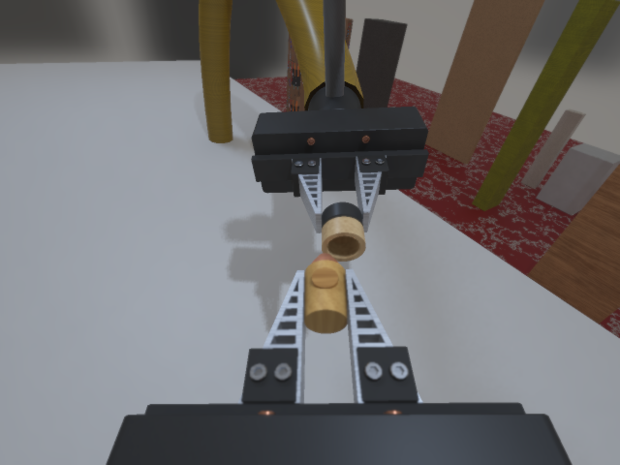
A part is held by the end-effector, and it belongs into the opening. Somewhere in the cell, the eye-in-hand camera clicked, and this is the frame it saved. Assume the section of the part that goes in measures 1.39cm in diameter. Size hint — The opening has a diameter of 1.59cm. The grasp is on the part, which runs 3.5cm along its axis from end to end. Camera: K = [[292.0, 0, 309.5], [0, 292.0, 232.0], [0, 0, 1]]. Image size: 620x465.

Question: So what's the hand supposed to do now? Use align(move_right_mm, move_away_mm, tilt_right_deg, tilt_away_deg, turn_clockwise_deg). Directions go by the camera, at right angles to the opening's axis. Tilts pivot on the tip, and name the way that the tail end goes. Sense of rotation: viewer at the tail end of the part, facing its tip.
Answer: align(9.3, 0.8, 0, 6, 0)
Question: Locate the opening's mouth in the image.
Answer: (343, 247)
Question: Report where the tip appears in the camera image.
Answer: (324, 258)
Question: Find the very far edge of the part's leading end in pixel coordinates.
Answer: (325, 263)
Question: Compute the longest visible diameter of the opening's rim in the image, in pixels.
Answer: 32
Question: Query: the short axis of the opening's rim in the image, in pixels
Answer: 21
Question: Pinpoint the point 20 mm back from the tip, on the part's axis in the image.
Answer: (325, 292)
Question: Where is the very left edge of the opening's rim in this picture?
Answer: (327, 248)
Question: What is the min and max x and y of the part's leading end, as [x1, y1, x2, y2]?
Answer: [317, 253, 332, 263]
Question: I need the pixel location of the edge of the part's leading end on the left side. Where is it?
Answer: (317, 258)
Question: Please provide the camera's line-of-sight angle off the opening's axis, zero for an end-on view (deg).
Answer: 49
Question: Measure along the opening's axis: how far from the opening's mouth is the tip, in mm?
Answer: 7.1 mm
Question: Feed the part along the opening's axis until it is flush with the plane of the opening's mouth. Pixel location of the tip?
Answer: (324, 247)
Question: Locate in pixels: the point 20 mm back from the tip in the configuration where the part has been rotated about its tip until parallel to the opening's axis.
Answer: (325, 294)
